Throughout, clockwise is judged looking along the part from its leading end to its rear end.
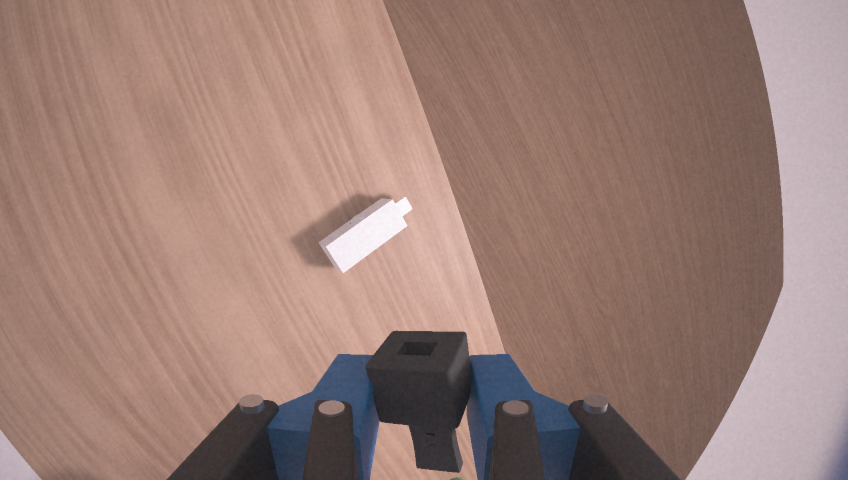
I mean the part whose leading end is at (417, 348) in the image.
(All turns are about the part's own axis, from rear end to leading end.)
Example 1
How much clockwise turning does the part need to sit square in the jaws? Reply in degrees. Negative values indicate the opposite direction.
-17.9
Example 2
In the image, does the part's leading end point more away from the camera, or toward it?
toward
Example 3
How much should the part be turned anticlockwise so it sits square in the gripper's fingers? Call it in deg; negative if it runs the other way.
17.9
